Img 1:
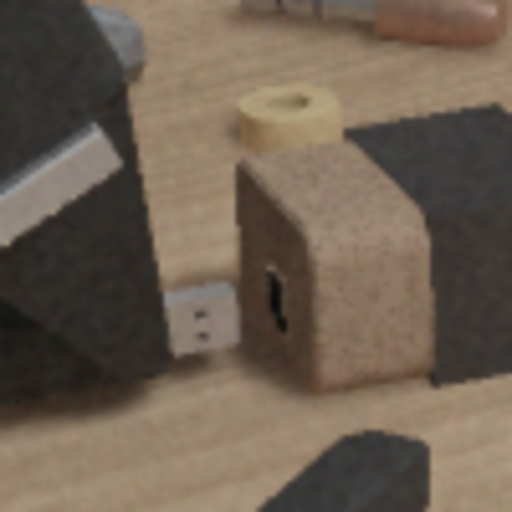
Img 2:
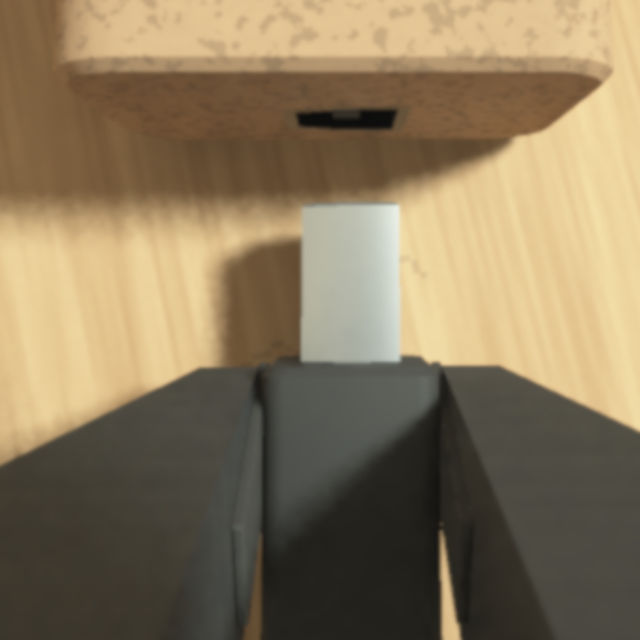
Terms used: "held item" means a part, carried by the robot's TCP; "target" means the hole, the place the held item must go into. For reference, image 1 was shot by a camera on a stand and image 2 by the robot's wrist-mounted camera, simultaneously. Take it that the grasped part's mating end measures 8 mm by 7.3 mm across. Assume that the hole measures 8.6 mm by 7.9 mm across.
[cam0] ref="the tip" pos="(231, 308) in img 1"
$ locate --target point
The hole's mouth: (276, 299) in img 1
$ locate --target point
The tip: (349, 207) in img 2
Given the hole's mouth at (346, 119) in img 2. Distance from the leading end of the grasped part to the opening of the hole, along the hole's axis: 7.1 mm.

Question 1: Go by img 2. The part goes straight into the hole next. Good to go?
Yes. It's lined up and straight, so push it straight in.
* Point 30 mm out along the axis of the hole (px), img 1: (80, 335)
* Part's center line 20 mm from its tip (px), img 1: (100, 332)
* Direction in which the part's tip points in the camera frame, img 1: [0.95, -0.20, 0.24]
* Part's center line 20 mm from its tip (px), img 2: (350, 467)
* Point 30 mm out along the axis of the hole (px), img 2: (347, 507)
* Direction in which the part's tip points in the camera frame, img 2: [0.00, -0.99, 0.13]
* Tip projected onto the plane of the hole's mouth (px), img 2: (349, 119)
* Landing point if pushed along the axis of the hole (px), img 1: (277, 300)
